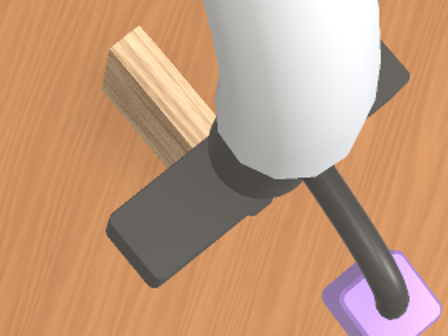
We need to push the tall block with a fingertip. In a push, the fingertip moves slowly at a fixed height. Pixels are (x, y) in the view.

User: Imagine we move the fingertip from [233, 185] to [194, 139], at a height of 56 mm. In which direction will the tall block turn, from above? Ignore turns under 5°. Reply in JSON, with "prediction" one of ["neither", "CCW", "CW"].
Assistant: {"prediction": "neither"}
